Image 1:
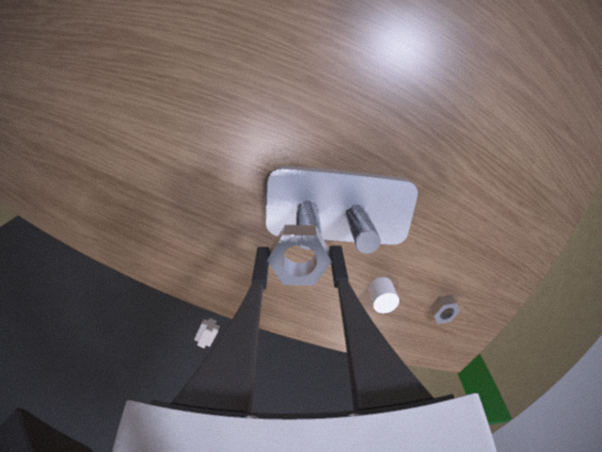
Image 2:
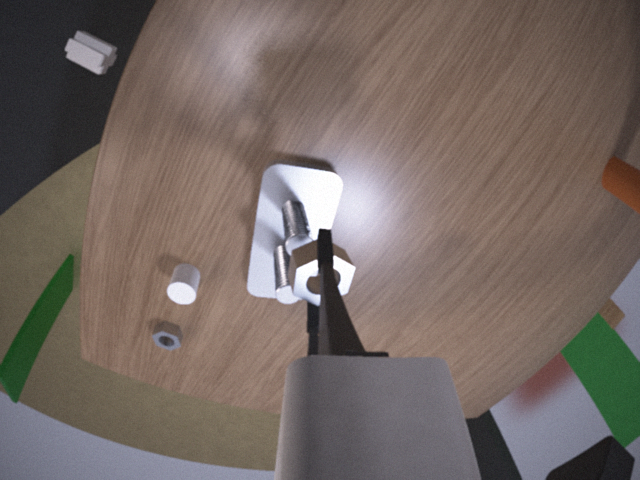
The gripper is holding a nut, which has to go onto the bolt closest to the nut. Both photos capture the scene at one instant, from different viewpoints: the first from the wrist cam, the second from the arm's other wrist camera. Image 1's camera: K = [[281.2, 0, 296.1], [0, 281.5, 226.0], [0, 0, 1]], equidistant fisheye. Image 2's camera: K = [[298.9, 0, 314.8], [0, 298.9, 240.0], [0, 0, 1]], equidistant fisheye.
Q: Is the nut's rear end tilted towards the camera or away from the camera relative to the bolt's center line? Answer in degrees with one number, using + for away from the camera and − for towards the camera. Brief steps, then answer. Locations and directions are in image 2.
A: If it were straight, the nut would be seen about 39° from end-on
It's seen about 41° from end-on
Its rear end leans 41 - 39 = 2° away from the camera, so its leading end points towards the camera
Answer: 2

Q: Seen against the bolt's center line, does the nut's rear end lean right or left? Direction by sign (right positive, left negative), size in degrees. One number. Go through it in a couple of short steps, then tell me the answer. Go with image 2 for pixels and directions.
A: Leading end at (316, 262)
10 mm back along its center line: (320, 273)
If it were straight, that would be at (318, 273)
The difference has a component of 1.7 px right
At about 1.79 px/mm, that's 1.7 / 1.79 = 0.9 mm
Its rear end leans asin(0.9 / 10) = 5° that way, so its leading end points left
Answer: 5

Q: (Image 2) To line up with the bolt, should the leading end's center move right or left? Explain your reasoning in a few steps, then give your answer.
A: Leading end at (316, 262), bolt at (300, 246)
Gap along the axis ≈ 25.1 mm
Pushed straight on, it lands at (310, 239)
Its miss has a component of 11.8 px right
Scale that way ≈ 1.52 px/mm
Offset = 11.8 / 1.52 = 7.8 mm
Answer: left

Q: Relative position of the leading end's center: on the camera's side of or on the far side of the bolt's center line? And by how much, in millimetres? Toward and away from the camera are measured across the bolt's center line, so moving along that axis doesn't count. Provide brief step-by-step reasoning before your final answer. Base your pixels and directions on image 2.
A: Image 2: leading end at (316, 262), bolt at (300, 246)
Image 1: leading end at (299, 248), bolt at (308, 238)
Let g be the gap along the axis, d the offset away from image 2's camera, and s the offset to the right in image 2
s ≈ 7.7 mm
In image 2 it looks 10.8 mm out along the axis: 0.57 g + 0.82 d - 0.03 s = 10.8
In image 1 it looks -5.9 mm across the axis (right is positive): 0.97 d - 0.25 s = -5.9
Solving: g = 25.2 mm, d = -4.1 mm
Answer: camera's side, 4.1 mm
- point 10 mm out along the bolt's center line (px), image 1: (308, 245)
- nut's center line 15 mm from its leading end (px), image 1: (299, 259)
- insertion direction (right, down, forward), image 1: [0.02, -0.44, 0.90]
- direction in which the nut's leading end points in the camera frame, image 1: [0.02, -0.34, 0.94]
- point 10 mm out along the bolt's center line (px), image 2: (301, 255)
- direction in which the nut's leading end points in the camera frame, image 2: [-0.24, -0.55, 0.80]
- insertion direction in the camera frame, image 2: [-0.14, -0.55, 0.82]
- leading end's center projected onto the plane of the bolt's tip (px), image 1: (299, 230)
